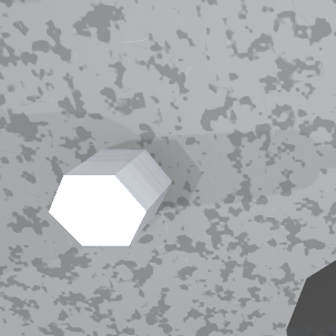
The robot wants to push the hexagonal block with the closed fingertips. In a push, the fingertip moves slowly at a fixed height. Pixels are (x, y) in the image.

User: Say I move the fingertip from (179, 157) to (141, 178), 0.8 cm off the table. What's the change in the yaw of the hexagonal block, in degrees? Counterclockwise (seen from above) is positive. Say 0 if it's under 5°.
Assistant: 0
